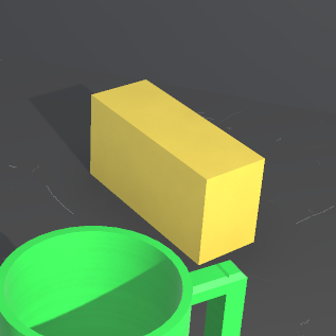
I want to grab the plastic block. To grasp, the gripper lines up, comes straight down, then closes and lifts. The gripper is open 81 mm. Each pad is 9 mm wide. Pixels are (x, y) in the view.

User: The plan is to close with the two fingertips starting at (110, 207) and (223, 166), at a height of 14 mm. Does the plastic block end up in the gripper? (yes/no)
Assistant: yes
